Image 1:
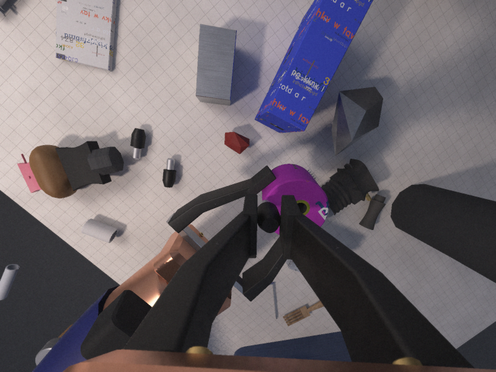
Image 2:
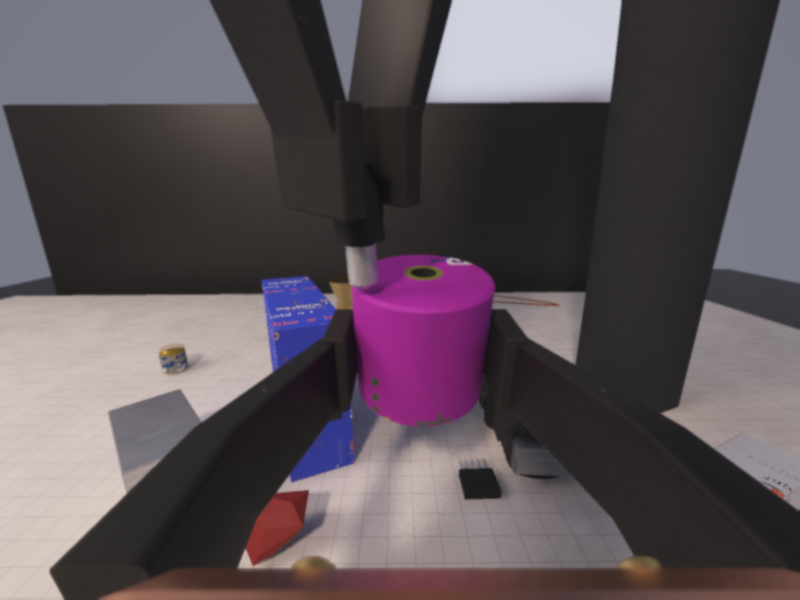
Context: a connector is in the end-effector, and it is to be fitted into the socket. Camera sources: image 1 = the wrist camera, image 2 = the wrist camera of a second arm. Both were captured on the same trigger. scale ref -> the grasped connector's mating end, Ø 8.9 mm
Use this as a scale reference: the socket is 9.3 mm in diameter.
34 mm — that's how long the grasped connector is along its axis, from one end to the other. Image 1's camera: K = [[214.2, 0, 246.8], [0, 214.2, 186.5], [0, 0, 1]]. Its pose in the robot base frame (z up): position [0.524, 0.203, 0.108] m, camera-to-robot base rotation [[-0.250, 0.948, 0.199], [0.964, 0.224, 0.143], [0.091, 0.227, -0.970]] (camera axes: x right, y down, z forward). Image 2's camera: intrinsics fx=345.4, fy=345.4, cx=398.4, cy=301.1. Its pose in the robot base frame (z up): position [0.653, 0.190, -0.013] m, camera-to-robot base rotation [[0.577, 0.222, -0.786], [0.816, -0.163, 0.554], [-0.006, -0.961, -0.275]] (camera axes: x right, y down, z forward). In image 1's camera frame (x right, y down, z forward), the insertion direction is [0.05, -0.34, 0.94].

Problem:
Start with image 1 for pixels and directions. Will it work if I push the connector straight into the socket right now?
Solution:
No. Tilt the connector's rear end 4° left and 4° away from the camera, pivoting on its tip. Shift the connector 24 mm right and 10 mm away from the camera. Then push it straight in.

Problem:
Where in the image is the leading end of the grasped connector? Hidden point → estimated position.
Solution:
x=265, y=205

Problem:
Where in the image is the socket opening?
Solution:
x=300, y=208

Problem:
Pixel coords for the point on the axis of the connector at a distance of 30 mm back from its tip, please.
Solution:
x=269, y=222

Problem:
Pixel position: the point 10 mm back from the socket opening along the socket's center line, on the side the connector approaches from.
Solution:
x=303, y=214

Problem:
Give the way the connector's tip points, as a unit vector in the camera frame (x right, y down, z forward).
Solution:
[0.00, -0.26, 0.97]

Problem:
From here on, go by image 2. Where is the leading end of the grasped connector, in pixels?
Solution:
x=364, y=285

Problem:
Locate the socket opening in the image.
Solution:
x=423, y=272

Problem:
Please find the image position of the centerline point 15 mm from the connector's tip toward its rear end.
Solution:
x=360, y=236

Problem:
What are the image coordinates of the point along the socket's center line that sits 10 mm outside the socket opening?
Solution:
x=424, y=245

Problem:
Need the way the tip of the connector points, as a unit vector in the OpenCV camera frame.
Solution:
[0.04, 0.93, 0.36]

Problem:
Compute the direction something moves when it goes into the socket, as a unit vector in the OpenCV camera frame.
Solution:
[0.00, 0.90, 0.45]

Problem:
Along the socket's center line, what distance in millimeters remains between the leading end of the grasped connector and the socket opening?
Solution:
3 mm

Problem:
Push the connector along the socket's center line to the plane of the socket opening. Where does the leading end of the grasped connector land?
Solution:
x=364, y=293

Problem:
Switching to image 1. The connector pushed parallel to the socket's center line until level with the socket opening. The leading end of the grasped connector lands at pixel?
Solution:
x=265, y=203
